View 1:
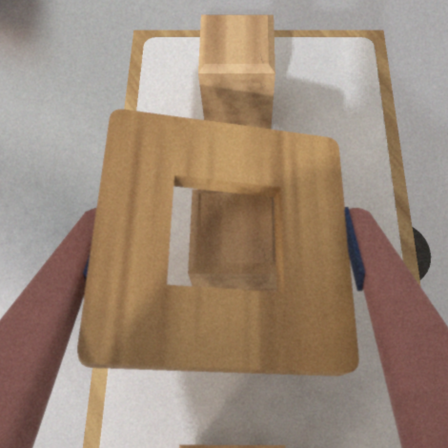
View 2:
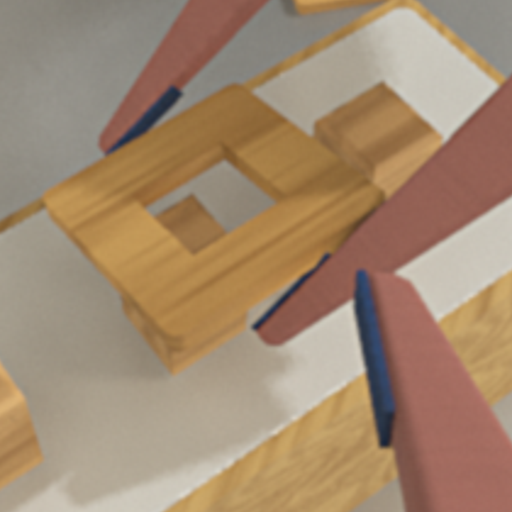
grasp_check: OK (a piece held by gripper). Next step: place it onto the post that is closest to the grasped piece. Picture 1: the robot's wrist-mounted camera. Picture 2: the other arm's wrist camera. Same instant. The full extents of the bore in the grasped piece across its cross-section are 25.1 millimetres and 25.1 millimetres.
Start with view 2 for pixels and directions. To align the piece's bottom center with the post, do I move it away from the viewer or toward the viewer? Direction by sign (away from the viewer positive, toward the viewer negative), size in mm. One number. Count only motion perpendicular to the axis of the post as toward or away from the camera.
-2.0
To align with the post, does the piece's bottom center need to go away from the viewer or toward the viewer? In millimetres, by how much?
Toward, 2.0 mm
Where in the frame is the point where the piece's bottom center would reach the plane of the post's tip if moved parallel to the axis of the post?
(212, 236)
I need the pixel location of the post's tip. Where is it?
(180, 244)
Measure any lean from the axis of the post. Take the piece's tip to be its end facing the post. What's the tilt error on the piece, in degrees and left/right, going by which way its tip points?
9.1° right
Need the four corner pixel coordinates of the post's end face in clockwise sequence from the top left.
(124, 236), (190, 197), (237, 251), (170, 293)
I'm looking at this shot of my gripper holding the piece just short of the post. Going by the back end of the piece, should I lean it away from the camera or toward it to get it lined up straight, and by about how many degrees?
Toward the camera, 11.2°
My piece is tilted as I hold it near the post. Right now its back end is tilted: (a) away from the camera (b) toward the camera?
a
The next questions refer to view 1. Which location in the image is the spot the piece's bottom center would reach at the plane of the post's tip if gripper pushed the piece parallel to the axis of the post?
(224, 254)
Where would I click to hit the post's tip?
(234, 226)
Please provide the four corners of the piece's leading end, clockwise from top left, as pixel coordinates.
(110, 120), (329, 149), (349, 376), (75, 367)
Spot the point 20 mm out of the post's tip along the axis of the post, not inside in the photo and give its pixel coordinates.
(232, 193)
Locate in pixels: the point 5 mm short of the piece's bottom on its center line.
(227, 233)
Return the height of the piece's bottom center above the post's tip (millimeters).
9.2 mm
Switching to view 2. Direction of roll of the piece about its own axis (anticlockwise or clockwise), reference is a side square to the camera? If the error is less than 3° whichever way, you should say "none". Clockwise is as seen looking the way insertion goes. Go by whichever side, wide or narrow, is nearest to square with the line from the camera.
Anticlockwise
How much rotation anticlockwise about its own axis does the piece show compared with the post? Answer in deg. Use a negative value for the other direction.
0.0
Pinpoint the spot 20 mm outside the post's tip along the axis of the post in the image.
(178, 194)
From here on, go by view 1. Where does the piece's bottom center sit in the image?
(222, 241)
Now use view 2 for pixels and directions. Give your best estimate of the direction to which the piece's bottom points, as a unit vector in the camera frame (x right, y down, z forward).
[0.17, 0.71, 0.68]
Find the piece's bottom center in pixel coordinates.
(212, 214)
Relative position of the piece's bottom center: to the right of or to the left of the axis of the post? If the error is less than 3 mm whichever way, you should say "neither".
Right
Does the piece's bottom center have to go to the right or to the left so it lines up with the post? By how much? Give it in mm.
Left, 7.2 mm
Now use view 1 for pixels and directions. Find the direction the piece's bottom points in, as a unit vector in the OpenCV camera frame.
[-0.25, 0.46, 0.85]
